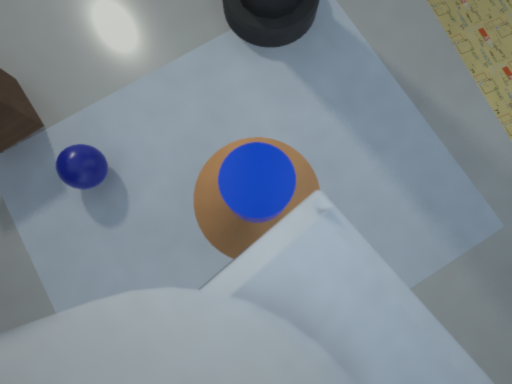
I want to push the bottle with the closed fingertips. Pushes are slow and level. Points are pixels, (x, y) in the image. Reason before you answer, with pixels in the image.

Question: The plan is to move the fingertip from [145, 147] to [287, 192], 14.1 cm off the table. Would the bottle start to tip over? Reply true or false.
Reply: Center of mass: [257, 207]
The push is 14.1 cm up, and the edge of the base is 3.2 cm past the center of mass.
Tipping takes table friction over about 0.2, and most tables have more.
Answer: true
